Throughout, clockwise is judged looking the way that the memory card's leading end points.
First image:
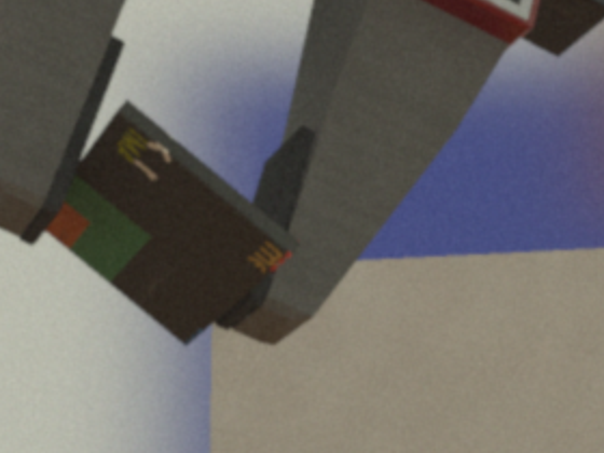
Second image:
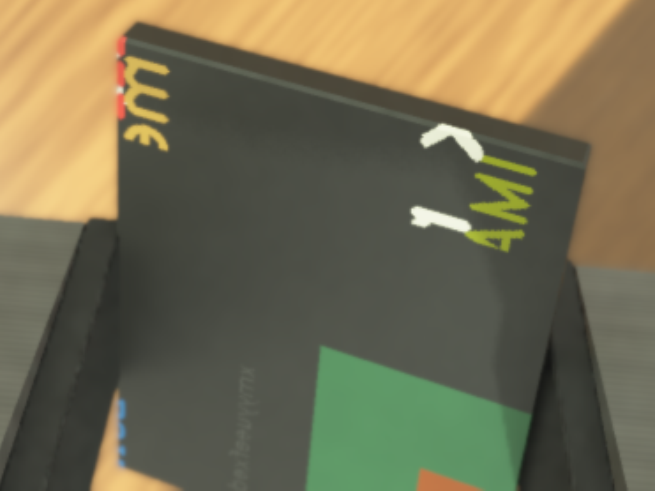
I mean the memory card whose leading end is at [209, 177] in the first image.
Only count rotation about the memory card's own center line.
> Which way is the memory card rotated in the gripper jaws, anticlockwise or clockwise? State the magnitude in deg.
17° anticlockwise
